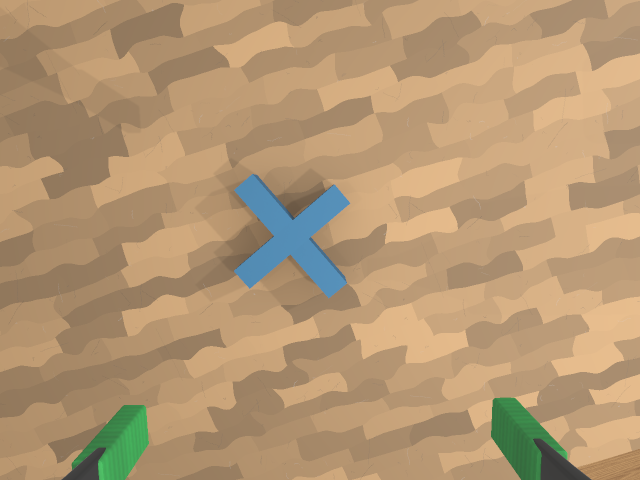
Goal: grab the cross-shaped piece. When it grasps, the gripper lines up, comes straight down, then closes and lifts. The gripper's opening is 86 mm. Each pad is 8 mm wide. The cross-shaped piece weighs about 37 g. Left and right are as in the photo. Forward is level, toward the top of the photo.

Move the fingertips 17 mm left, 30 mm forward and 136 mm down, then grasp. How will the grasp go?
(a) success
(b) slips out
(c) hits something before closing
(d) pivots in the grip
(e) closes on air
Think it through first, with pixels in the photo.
Open fingertips: [215, 237] and [362, 234]
Their height above the table: 23 mm
Way in: clear.
Between the pads: nothing. They close 4 mm short of it.
Answer: e
